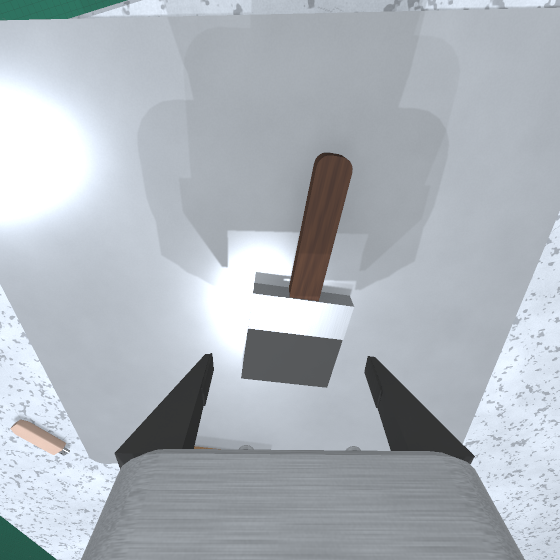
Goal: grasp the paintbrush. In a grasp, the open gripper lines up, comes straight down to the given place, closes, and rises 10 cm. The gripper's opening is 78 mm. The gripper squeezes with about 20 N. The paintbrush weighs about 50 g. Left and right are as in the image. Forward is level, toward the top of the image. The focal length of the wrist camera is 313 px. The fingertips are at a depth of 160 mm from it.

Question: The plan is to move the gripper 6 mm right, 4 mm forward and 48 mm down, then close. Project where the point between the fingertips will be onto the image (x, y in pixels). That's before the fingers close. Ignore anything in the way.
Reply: (295, 304)

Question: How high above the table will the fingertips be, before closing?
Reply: 3 mm

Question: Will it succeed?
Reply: Yes
